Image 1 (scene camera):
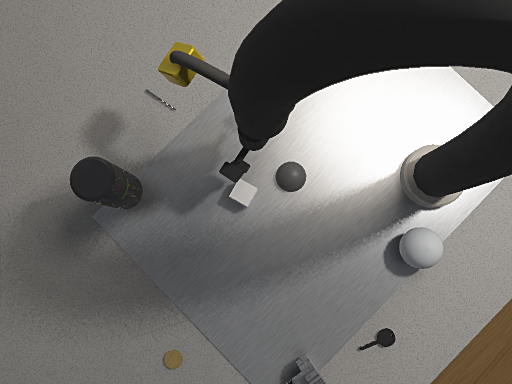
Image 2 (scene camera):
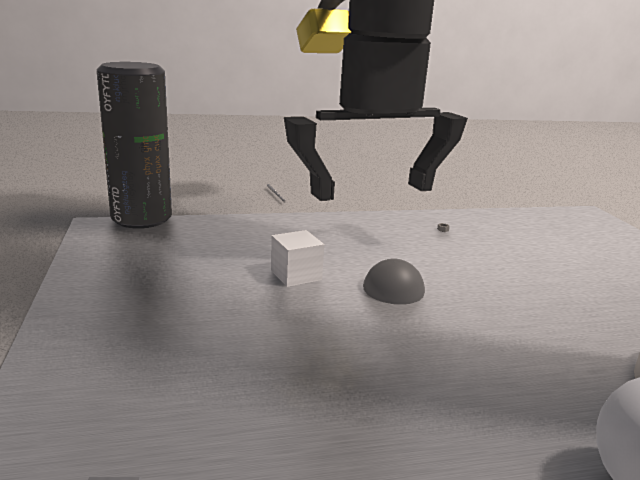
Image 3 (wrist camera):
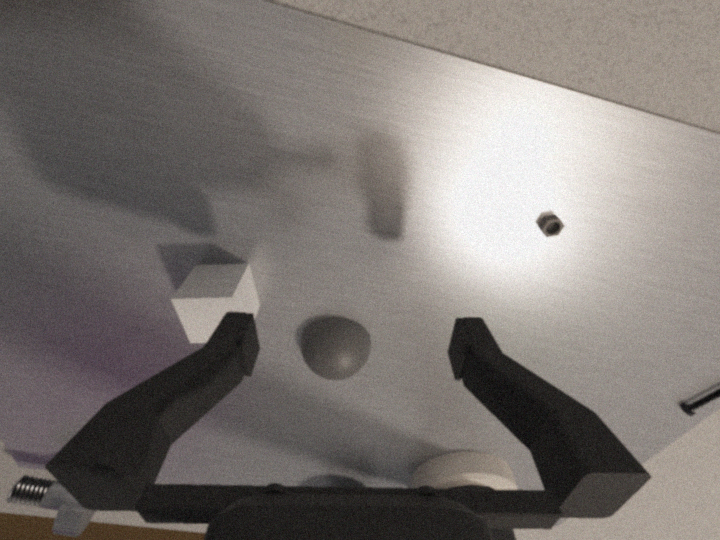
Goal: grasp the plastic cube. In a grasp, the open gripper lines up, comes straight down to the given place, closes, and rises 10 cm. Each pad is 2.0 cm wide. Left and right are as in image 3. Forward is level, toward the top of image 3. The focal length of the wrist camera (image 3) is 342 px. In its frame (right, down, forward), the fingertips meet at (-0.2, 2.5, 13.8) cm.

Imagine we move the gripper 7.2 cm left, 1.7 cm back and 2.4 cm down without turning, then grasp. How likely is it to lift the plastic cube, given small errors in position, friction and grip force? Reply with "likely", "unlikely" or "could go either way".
could go either way
